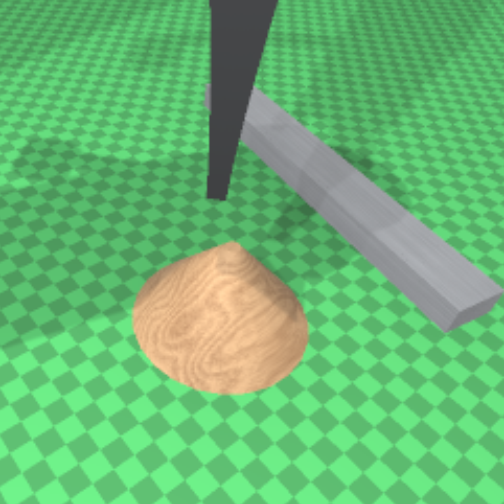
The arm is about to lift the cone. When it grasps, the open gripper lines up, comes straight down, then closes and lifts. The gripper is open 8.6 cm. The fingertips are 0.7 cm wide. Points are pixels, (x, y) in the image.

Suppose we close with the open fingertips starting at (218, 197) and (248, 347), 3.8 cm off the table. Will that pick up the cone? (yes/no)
no
